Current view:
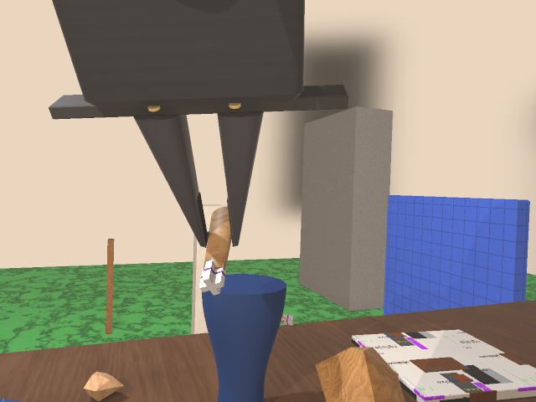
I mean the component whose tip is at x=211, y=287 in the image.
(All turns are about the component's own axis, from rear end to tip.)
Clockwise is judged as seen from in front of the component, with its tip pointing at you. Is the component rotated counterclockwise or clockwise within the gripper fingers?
counterclockwise
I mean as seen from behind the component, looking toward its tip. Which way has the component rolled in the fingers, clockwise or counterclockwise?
clockwise
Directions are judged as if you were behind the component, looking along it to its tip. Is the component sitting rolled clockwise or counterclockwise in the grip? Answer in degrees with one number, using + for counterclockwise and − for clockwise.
-20
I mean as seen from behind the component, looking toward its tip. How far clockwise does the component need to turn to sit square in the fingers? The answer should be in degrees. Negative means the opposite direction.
-20
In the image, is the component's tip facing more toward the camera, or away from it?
toward
